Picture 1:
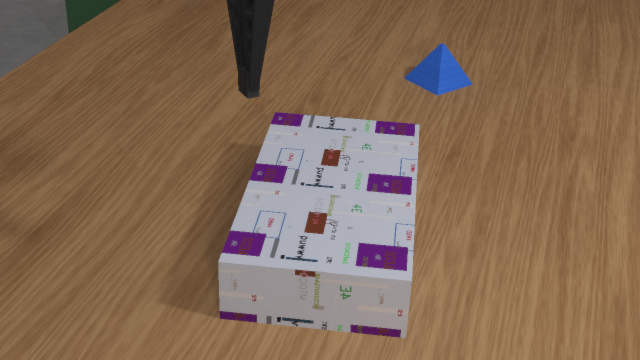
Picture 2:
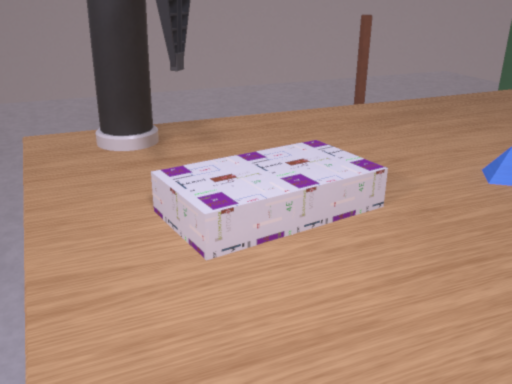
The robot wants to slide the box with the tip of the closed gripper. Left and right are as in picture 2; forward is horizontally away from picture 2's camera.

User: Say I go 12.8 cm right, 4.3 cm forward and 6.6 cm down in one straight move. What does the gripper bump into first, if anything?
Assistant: Nothing
